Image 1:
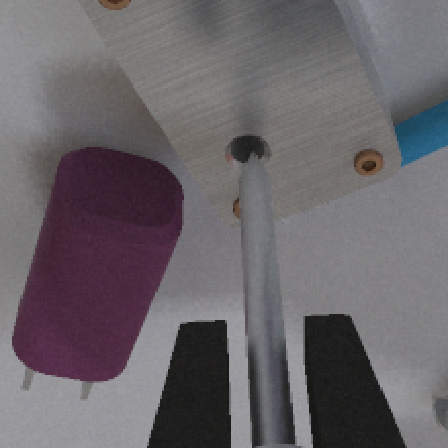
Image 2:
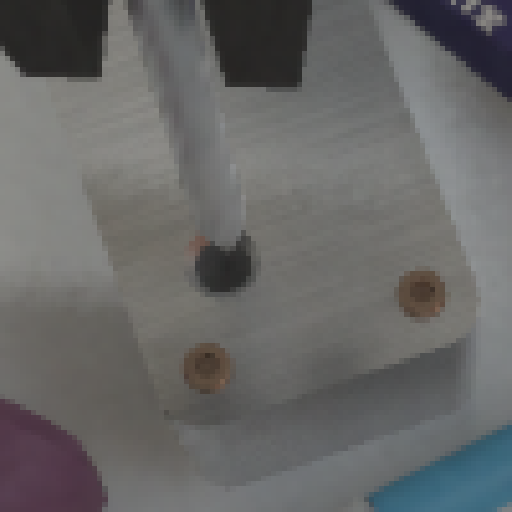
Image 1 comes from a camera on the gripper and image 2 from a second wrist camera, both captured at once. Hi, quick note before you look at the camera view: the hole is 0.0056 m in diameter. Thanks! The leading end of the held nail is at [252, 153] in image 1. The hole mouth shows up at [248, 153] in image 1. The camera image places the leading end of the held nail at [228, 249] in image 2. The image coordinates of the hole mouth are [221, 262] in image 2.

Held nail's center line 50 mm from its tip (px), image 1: [270, 396]
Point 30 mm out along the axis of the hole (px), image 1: [256, 284]
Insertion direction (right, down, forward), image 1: [-0.07, -0.66, 0.75]
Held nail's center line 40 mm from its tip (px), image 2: [168, 34]
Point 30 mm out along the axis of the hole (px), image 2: [178, 125]
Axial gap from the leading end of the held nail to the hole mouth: 0.0013 m
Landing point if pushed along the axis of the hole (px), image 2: [230, 254]
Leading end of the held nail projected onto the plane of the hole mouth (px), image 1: [252, 148]

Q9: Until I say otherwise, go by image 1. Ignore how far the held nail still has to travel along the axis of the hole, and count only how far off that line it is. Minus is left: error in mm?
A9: 0.8 mm

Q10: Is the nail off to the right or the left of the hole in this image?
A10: The right

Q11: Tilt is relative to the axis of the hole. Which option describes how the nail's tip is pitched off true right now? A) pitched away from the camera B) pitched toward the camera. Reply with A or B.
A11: A

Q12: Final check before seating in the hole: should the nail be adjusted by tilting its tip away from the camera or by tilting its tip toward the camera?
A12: It should be adjusted by tilting its tip 2° toward the camera.
